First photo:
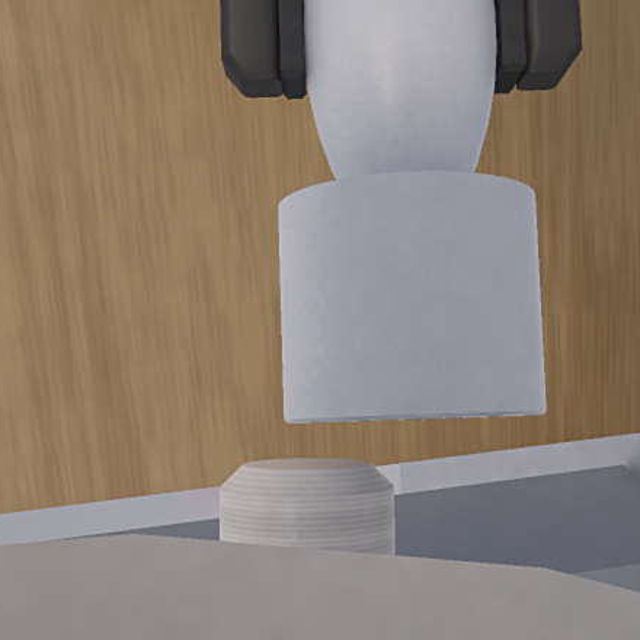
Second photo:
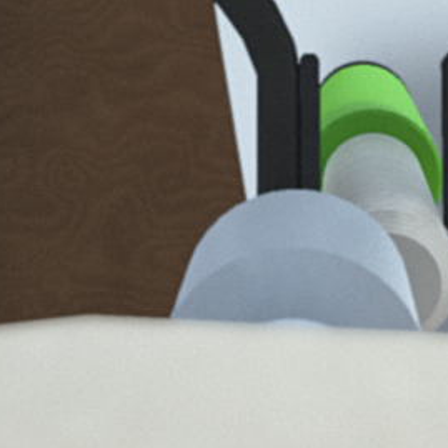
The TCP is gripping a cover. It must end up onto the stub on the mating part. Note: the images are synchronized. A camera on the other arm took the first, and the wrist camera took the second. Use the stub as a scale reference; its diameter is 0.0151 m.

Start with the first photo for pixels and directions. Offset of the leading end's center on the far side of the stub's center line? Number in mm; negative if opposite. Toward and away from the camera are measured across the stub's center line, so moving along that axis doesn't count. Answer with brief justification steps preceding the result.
The first photo: leading end at [414, 419], stub at [306, 463]
The second photo: leading end at [296, 297], stub at [388, 285]
Let g be the gap along the axis, d the offset away from the first photo's camera, and s the offset to the right in the first photo
s ≈ 9.3 mm
In the first photo it looks 3.7 mm out along the axis: 1.0 g + 0.09 d = 3.7
In the second photo it looks -0.1 mm out along the axis: 0.3 g + 0.94 d - 0.15 s = -0.1
Solving: g = 3.7 mm, d = 0.2 mm
Final answer: 0.2
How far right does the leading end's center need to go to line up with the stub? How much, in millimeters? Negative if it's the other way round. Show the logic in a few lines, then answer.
Leading end at [414, 419], stub at [306, 463]
Gap along the axis ≈ 3.7 mm
Pushed straight on, it lands at [414, 462]
Its miss has a component of 107.9 px right
Scale that way ≈ 11.57 px/mm
Offset = 107.9 / 11.57 = 9.3 mm
Final answer: -9.3
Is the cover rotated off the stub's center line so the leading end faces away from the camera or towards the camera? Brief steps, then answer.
If it were straight, the cover would be seen about 88° from end-on
It's seen about 90° from end-on
Its tail end leans 90 - 88 = 2° away from the camera, so its leading end points towards the camera
Final answer: towards
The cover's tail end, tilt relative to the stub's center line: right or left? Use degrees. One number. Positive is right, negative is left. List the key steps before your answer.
Leading end at [414, 419]
30 mm back along its center line: [400, 82]
If it were straight, that would be at [409, 76]
The difference has a component of 8.2 px left
At about 11.31 px/mm, that's 8.2 / 11.31 = 0.7 mm
Its tail end leans asin(0.7 / 30) = 1° that way, so its leading end points right
Final answer: -1
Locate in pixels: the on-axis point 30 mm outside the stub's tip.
[303, 119]
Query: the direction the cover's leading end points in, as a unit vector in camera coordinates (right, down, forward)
[0.03, 1.00, -0.08]
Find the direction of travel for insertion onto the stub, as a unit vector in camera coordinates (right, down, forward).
[0.01, 1.00, -0.04]
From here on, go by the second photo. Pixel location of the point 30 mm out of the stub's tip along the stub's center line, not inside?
[405, 401]
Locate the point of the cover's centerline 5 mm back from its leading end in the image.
[295, 315]
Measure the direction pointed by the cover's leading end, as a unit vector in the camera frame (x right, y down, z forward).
[0.00, -0.20, 0.98]
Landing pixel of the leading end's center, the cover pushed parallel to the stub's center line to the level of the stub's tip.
[298, 286]
